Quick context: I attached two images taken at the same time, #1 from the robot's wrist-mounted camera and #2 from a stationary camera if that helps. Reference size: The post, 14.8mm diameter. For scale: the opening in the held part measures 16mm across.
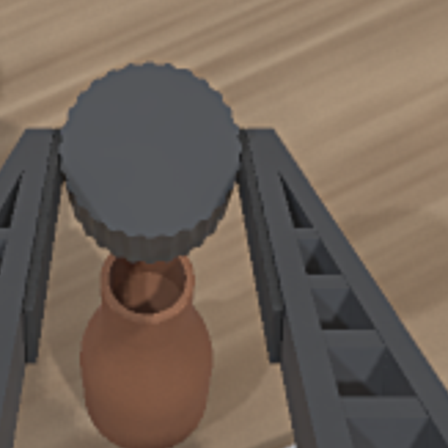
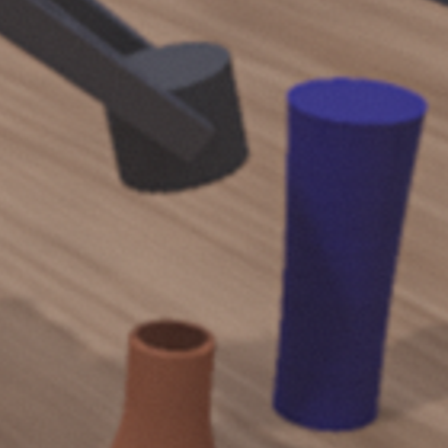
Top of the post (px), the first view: (147, 278)
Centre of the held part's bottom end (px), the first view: (149, 183)
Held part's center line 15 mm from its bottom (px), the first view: (150, 153)
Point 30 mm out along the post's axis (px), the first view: (148, 186)
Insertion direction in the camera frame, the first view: [0.00, 0.51, 0.86]
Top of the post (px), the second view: (172, 336)
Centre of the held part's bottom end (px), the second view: (184, 165)
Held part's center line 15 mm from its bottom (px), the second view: (166, 81)
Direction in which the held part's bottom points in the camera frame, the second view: [0.23, 0.88, 0.41]
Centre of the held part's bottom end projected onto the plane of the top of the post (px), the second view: (172, 336)
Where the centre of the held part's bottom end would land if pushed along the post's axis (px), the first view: (148, 278)
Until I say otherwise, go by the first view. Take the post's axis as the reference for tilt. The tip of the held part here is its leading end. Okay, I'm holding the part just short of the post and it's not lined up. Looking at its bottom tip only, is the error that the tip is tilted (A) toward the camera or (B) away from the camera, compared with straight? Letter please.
B
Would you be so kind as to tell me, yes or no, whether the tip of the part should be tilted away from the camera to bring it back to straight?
No
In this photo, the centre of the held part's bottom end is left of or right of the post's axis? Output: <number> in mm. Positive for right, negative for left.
0
